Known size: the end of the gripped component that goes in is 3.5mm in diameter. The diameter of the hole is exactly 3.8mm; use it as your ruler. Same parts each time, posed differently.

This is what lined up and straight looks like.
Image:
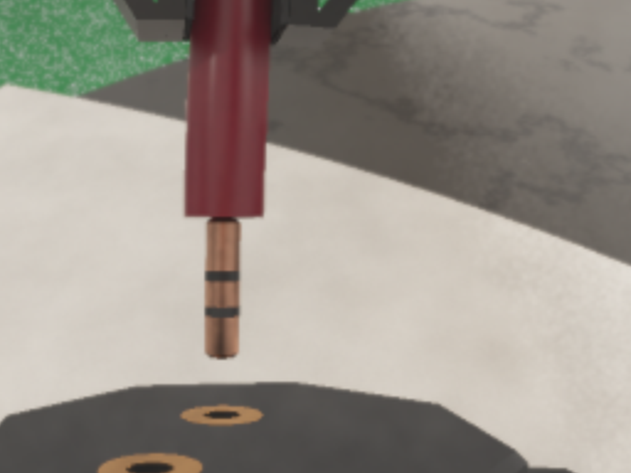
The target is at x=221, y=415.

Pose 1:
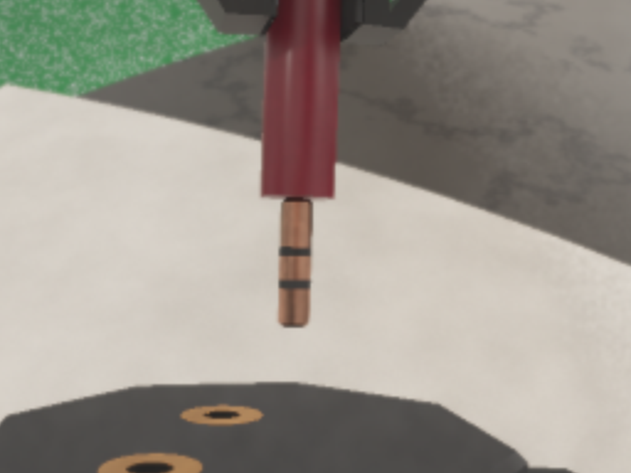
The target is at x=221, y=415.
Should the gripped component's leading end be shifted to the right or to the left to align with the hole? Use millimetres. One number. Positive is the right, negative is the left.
-7.4
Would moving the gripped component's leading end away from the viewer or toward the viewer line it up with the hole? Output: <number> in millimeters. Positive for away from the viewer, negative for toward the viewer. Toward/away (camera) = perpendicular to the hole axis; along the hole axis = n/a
-6.4
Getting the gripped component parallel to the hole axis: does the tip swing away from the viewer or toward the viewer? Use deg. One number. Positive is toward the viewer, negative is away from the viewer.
0
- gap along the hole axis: 8.4 mm
